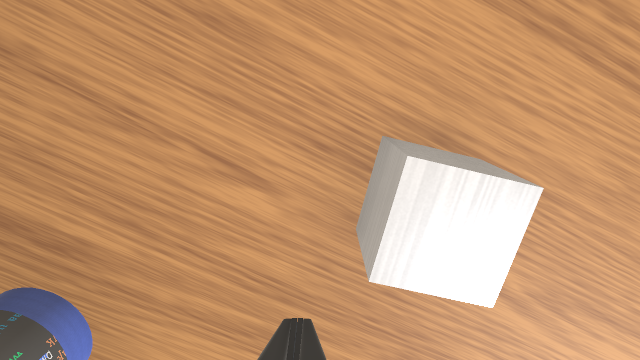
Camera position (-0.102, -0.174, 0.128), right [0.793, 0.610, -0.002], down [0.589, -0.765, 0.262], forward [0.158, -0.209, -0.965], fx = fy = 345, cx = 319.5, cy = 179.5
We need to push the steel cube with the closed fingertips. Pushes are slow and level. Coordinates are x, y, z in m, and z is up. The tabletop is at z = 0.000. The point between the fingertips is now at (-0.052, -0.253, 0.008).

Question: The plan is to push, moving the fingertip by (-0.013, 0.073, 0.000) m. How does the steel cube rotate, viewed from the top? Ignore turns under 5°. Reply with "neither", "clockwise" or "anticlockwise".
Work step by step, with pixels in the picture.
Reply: The push goes from (297, 322) to (390, 166).
In the picture, it goes mostly up.
The center of mass is at (431, 212). Projected to the push's height, it's at (421, 201).
The push's line passes left of the center of mass.
Pushing up, left of the center of mass, turns it clockwise.
Answer: clockwise

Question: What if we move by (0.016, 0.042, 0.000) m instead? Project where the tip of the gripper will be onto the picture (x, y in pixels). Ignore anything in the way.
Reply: (393, 271)

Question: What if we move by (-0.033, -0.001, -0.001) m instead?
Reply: (229, 280)

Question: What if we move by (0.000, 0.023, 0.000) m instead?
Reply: (333, 282)
